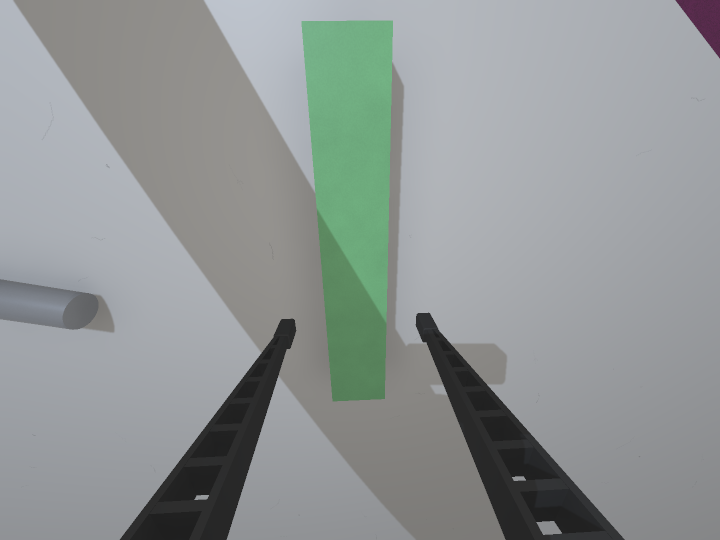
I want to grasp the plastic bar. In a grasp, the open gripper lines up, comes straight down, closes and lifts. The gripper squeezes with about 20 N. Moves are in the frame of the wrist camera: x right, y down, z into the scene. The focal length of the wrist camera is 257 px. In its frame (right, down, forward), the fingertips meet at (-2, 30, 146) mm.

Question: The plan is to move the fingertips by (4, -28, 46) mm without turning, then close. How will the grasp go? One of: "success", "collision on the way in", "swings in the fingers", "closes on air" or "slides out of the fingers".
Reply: success

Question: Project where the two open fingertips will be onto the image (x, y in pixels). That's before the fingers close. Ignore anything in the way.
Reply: (316, 274) and (408, 270)

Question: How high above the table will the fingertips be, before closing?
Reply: 15 mm
